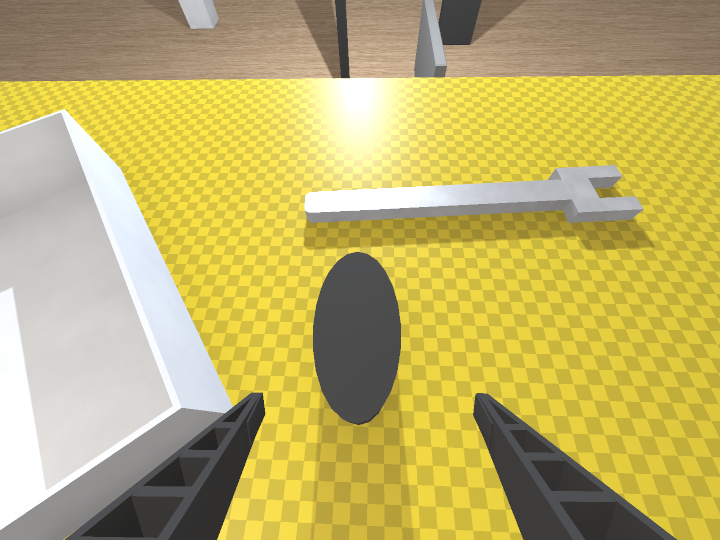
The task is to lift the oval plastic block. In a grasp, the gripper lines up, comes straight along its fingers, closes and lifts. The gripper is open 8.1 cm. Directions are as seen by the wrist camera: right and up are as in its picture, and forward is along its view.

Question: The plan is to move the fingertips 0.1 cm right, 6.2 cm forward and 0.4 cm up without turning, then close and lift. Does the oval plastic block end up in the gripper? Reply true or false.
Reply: true

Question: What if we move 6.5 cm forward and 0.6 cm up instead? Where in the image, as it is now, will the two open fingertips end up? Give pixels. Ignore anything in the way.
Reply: [298, 345] and [432, 345]
